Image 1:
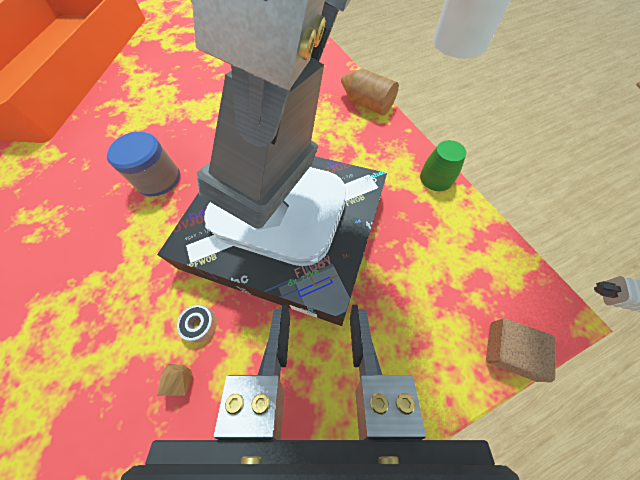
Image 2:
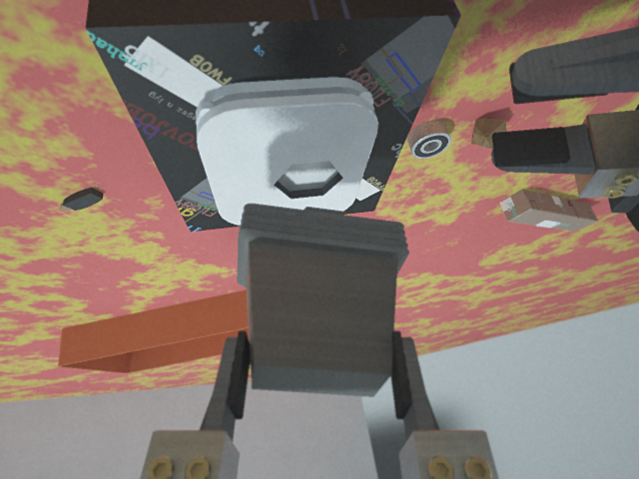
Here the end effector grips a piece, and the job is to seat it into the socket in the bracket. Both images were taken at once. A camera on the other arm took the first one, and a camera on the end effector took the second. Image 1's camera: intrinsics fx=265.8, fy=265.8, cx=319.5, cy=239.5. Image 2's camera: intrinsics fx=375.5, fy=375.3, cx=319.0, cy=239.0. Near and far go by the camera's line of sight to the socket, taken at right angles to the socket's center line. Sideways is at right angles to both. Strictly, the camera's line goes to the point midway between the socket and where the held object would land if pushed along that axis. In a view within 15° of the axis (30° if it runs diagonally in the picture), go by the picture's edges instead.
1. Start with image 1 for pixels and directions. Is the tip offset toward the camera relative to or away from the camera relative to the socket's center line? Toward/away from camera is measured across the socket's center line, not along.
toward

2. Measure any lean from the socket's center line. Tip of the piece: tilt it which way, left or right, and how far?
20° to the right

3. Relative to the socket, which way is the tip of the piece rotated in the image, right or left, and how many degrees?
Left, 20 degrees

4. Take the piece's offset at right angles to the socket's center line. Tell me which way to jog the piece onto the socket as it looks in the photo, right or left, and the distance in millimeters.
Left, 2.9 millimeters

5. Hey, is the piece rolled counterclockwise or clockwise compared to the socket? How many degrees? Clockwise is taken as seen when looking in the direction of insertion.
clockwise, 7°
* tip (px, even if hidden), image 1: (260, 185)
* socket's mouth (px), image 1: (264, 210)
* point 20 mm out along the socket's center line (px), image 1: (256, 189)
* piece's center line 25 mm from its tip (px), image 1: (267, 148)
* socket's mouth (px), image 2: (309, 181)
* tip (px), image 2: (319, 229)
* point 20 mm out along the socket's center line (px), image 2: (316, 222)
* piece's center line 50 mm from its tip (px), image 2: (319, 348)
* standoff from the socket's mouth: 25.0 mm
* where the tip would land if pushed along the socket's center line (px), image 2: (308, 176)
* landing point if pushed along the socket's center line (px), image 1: (270, 211)

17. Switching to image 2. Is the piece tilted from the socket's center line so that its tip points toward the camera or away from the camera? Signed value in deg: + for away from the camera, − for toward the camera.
18
